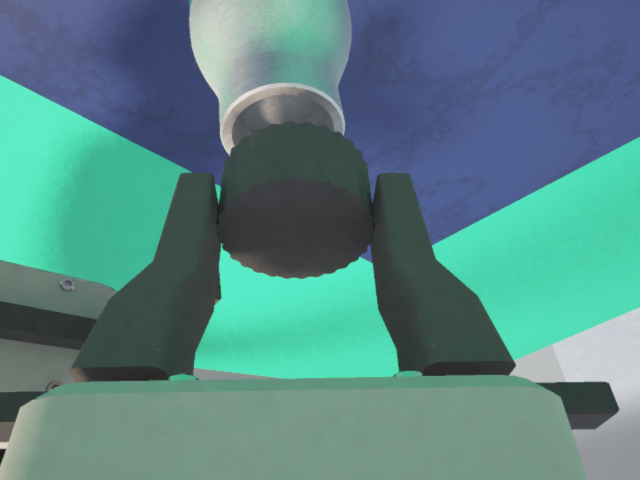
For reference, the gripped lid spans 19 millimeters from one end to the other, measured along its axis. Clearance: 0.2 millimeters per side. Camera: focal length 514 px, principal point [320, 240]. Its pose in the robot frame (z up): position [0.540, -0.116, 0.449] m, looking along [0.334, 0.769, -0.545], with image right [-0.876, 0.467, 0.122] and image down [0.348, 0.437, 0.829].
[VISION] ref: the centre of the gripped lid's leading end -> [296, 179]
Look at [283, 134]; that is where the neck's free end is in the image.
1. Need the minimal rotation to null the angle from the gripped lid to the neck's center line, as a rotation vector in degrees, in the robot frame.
[-7, -2, 0]

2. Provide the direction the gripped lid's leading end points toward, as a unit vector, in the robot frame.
[-0.04, 0.12, -0.99]

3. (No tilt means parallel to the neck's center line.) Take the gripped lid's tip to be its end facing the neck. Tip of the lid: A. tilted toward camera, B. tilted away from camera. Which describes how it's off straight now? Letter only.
B

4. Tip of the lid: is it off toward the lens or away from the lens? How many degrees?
Away from the lens, 5°

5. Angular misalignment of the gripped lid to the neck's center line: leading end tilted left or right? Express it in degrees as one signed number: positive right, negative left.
+5

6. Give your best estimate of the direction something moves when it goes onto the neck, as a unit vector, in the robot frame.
[0.00, 0.00, -1.00]

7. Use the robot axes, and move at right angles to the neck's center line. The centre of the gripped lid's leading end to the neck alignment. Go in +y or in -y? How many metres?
-y, 0.0047 m

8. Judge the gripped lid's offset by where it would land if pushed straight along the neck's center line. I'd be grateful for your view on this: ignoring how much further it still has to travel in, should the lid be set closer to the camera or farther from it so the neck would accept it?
closer

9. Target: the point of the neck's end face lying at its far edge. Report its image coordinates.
[288, 174]

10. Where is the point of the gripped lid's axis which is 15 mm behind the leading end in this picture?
[296, 223]

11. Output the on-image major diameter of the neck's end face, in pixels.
120 px

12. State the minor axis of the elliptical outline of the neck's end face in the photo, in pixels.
87 px

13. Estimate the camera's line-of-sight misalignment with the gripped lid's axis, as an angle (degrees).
45°

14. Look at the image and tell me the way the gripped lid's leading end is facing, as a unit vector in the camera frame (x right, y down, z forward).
[-0.03, -0.78, 0.62]

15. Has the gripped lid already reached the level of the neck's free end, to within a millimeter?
No

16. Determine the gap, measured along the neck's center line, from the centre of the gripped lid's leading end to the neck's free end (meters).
0.0122 m

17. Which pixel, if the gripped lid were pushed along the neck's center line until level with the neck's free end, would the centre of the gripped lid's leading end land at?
[291, 145]

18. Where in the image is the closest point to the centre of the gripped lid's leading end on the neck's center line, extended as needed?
[287, 169]
